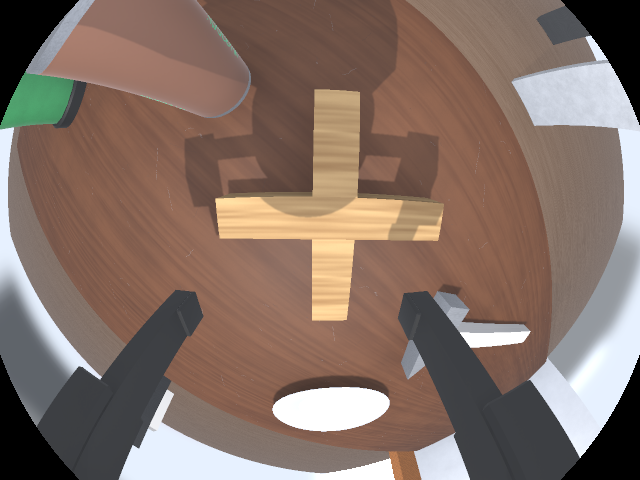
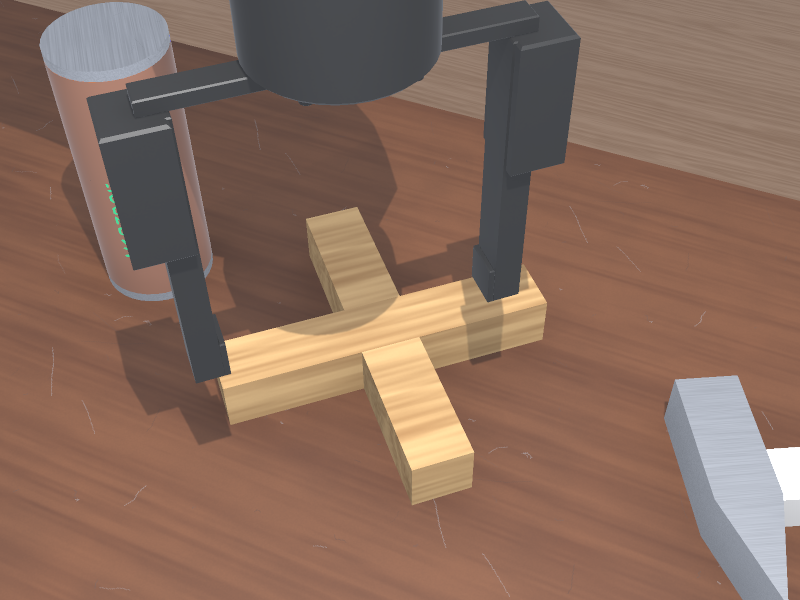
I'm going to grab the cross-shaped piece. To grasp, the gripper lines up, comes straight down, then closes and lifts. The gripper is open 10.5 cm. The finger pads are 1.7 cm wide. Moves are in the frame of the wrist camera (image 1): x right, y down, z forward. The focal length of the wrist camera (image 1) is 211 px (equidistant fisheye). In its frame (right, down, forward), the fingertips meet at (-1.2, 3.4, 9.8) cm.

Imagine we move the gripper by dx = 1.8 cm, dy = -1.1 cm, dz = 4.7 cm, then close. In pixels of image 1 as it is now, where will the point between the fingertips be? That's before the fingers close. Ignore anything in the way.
(329, 273)

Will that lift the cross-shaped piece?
Yes.
